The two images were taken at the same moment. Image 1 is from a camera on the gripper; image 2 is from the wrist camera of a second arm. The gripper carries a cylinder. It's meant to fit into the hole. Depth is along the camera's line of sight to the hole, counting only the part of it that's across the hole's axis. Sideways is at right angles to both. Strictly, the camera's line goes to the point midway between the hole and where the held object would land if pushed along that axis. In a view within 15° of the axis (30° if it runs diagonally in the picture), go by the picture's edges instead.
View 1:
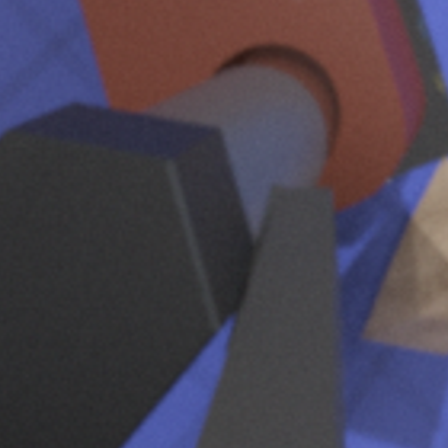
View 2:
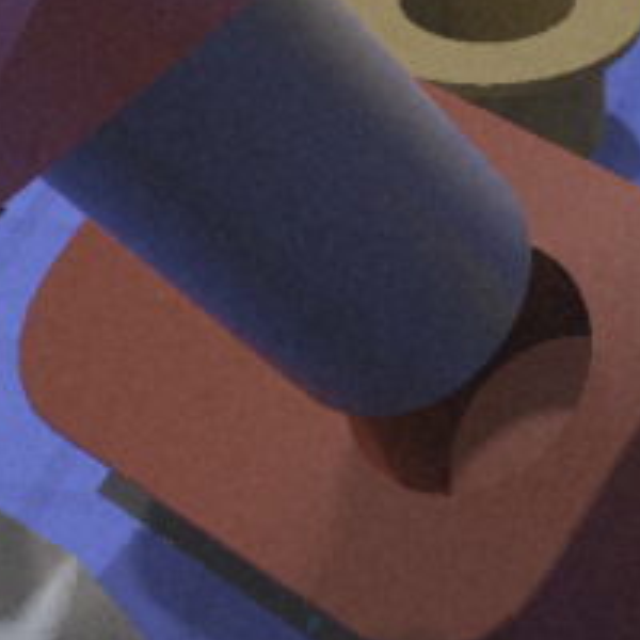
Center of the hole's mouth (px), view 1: [268, 118]
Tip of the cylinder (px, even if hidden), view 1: [251, 144]
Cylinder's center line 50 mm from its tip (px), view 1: [143, 227]
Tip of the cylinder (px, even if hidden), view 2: [408, 288]
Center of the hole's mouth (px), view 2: [466, 362]
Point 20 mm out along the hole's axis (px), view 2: [373, 274]
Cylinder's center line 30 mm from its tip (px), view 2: [245, 132]
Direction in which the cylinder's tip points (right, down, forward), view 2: [0.34, 0.55, 0.76]
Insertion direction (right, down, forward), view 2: [0.34, 0.55, 0.76]
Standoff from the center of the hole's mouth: 16.9 mm
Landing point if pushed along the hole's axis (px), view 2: [484, 361]
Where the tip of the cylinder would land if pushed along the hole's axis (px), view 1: [276, 125]
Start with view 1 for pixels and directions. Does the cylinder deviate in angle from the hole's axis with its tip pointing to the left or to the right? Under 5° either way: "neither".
neither
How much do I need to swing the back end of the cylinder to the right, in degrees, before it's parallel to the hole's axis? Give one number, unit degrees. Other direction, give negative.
0
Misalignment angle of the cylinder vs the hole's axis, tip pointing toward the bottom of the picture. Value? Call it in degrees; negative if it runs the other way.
0
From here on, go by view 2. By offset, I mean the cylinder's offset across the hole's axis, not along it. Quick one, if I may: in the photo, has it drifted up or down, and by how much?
Up, 1.2 mm
